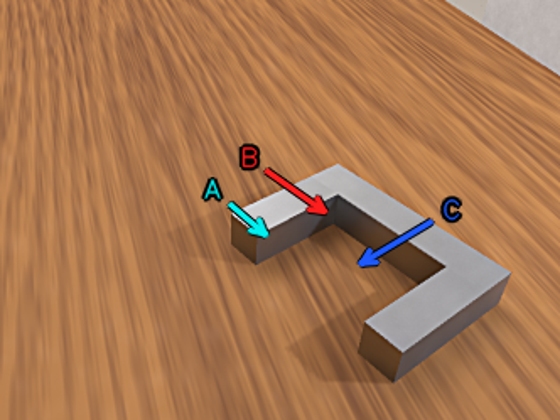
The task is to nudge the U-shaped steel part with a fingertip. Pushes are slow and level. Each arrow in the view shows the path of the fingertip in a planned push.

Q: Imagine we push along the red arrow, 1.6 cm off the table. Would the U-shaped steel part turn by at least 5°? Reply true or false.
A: false
